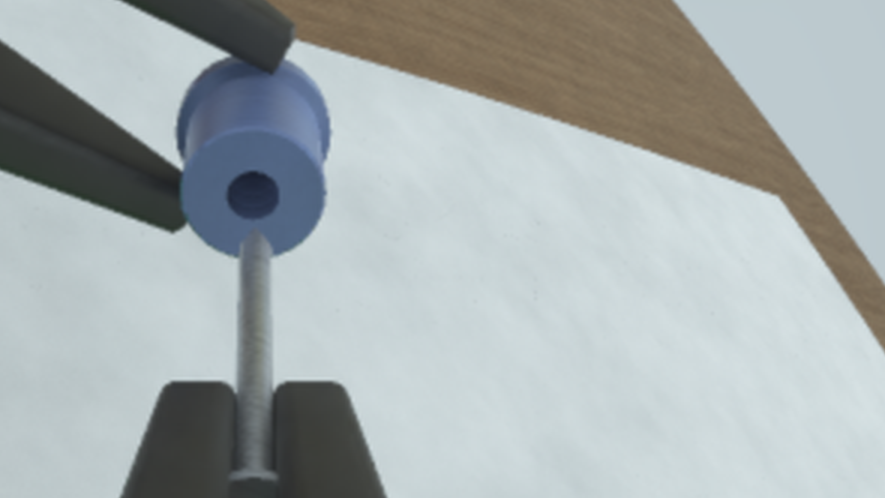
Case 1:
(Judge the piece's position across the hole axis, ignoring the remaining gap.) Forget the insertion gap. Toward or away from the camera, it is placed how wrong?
Too much toward the camera
